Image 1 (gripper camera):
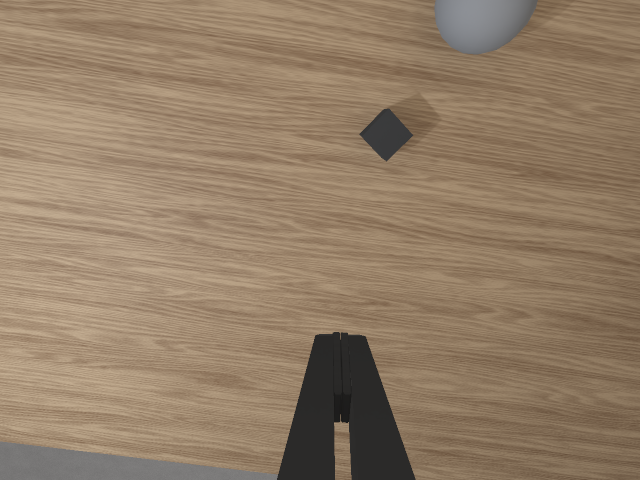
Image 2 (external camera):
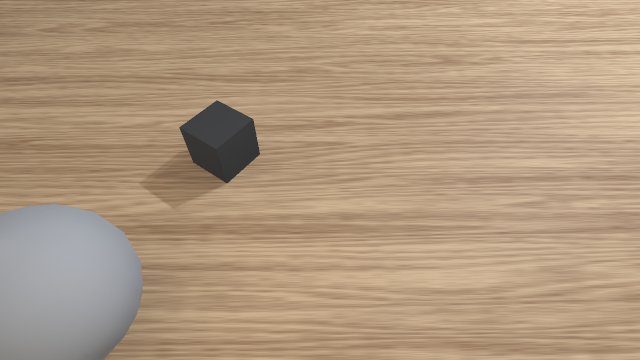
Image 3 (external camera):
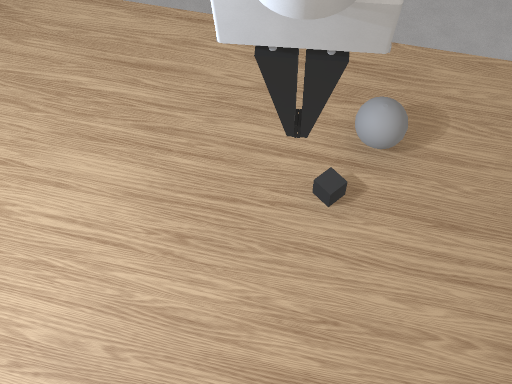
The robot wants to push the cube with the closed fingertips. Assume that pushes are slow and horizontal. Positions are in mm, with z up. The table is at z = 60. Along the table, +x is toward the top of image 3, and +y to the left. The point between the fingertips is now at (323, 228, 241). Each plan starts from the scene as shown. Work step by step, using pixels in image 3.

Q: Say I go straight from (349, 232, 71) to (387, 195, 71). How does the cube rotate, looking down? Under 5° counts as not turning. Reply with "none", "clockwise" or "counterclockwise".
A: Center of mass: (329, 187)
Path: (285, 212) to (319, 181)
Looking along the push, its line passes 13 mm left of the center of mass.
Pushing on the left turns it clockwise.
Answer: clockwise

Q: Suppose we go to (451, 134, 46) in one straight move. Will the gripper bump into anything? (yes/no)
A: Path of the gripper's tip: (297, 129) to (367, 147)
Height above the table: 181 mm to -14 mm
After 203 mm, a finger hits the ball at (366, 137).
Answer: yes

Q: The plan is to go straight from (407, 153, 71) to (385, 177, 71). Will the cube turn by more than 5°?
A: Center of mass: (329, 187)
Path: (357, 165) to (335, 182)
The line of the push goes through the center of mass.
That leaves almost no lever to turn it.
Answer: No

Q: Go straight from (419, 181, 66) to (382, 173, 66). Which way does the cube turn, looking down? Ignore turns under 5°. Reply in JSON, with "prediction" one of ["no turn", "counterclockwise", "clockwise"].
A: Center of mass: (329, 187)
Path: (330, 159) to (339, 187)
Looking along the push, its line passes 12 mm left of the center of mass.
Pushing on the left turns it clockwise.
Answer: {"prediction": "clockwise"}
